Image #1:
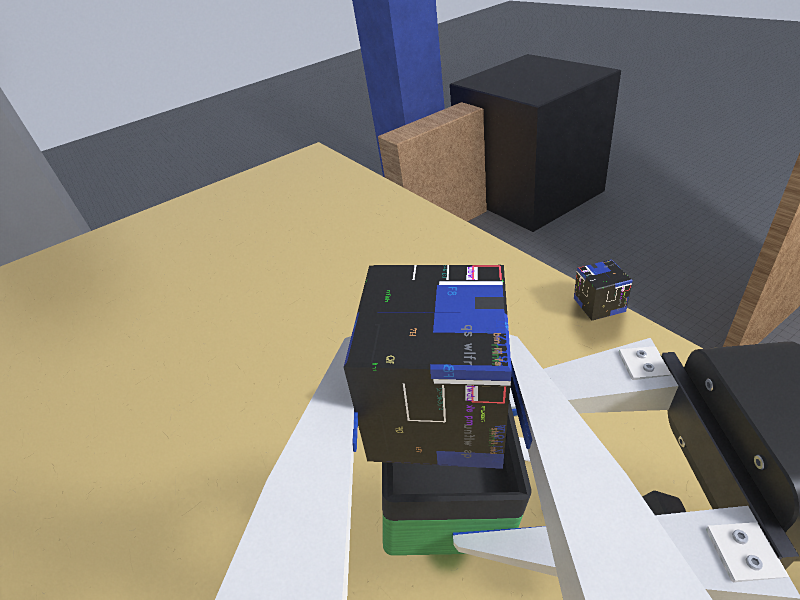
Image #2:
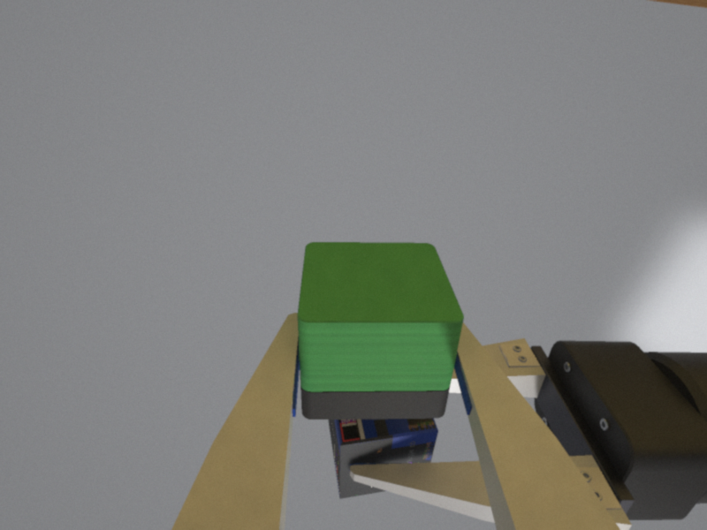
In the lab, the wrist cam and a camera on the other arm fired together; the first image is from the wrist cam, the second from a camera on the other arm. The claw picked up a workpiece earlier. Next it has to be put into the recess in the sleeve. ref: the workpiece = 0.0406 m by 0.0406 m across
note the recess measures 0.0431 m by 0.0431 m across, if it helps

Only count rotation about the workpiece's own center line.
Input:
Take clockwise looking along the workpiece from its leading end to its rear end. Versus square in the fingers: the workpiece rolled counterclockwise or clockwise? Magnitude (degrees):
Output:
Counterclockwise, 8°

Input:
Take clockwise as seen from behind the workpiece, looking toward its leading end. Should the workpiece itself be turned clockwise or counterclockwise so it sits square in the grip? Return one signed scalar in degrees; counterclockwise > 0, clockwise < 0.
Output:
8
